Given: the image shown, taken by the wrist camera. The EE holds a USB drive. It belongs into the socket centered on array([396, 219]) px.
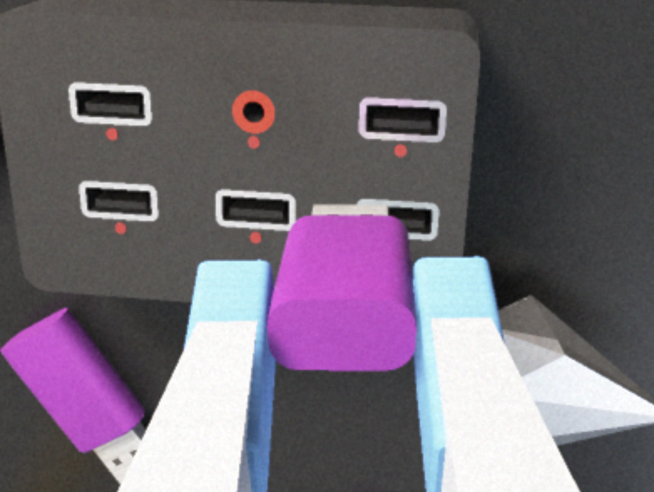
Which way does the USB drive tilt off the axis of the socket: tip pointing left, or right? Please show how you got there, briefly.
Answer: Tip at (350, 217)
30 mm back along its center line: (344, 293)
If it were straight, that would be at (325, 298)
The difference has a component of 17.9 px right
At about 7.58 px/mm, that's 17.9 / 7.58 = 2.4 mm
Its tail end leans asin(2.4 / 30) = 5° that way, so its tip points left
=> left
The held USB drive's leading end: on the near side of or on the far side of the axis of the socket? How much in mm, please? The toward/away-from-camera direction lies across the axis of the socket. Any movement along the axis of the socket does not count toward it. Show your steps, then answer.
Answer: Tip at (350, 217), socket at (396, 219)
Gap along the axis ≈ 11.8 mm
Pushed straight in, it lands at (358, 193)
Its miss has a component of 16.5 px to the near side
Scale that way ≈ 5.38 px/mm
Offset = 16.5 / 5.38 = 3.1 mm
=> 3.1 mm to the near side
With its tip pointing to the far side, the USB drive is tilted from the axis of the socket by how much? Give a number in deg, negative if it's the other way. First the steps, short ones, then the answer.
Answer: If it were straight, the USB drive would be seen about 22° from end-on
It's seen about 20° from end-on
Its tail end leans 22 - 20 = 2° to the near side, so its tip points to the far side
=> +2
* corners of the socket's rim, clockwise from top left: (362, 204), (432, 209), (431, 234), (361, 229)
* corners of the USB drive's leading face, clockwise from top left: (313, 204), (387, 204), (387, 230), (314, 230)
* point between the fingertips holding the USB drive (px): (343, 297)
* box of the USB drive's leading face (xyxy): [313, 204, 387, 230]
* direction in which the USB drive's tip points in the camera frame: [0.04, -0.40, 0.91]
